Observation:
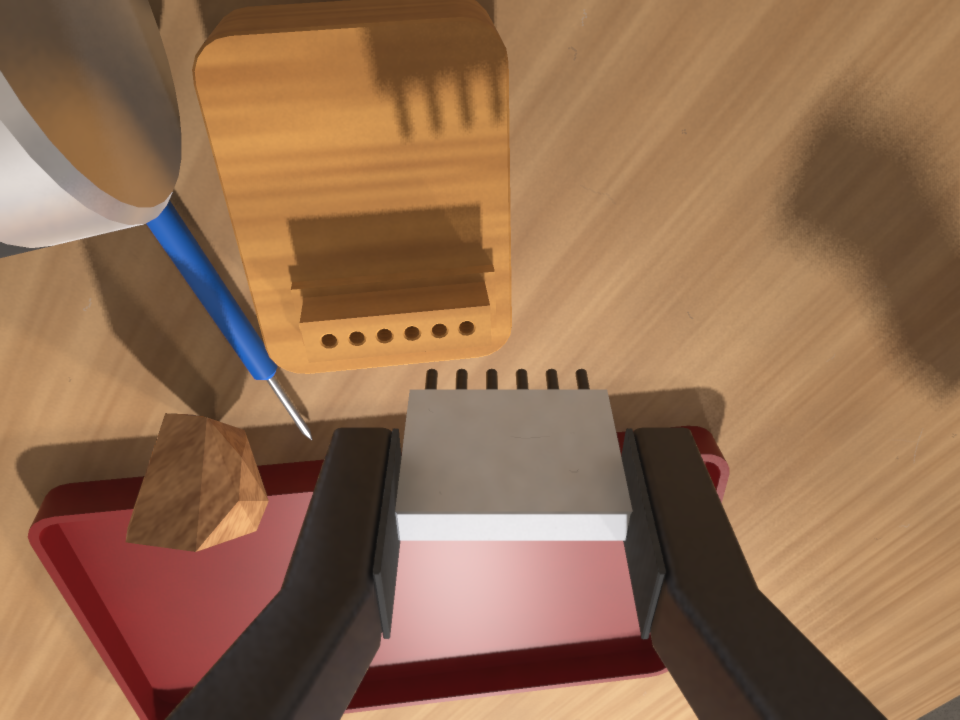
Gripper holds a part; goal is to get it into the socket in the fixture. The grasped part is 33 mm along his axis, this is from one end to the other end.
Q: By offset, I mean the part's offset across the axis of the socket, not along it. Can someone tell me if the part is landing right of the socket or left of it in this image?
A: It's landing right of it.

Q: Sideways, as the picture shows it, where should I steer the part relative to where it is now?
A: Further left

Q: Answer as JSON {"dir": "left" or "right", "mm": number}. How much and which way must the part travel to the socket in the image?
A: {"dir": "left", "mm": 18.1}

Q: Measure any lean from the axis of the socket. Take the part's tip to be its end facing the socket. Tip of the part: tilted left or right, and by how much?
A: Right by 6°

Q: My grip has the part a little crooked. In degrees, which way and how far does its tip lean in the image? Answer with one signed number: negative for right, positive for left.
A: -6°

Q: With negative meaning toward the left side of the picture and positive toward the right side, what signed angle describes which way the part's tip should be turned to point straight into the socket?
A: -6°

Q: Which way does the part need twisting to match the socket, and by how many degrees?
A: Counterclockwise, 2°

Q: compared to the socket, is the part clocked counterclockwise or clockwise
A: clockwise
